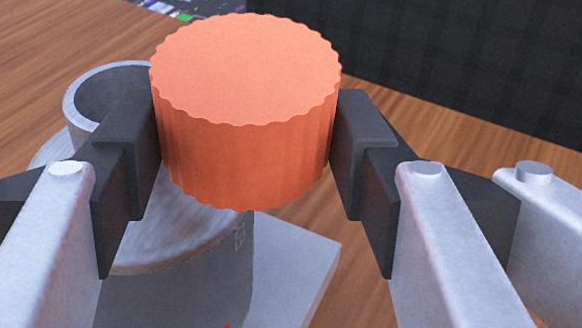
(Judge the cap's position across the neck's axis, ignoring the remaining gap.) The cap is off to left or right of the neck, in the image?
Right
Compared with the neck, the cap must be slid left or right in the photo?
Left
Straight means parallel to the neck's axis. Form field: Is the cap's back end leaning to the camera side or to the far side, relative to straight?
The back end leans 3° to the camera side.
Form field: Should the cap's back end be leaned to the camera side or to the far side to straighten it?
The back end should be leaned 3° to the far side.
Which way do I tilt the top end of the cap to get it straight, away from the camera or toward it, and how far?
Away from the camera, 3 degrees
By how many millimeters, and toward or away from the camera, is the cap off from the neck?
25.4 mm toward the camera.
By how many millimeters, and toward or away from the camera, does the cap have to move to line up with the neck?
25.4 mm away from the camera.
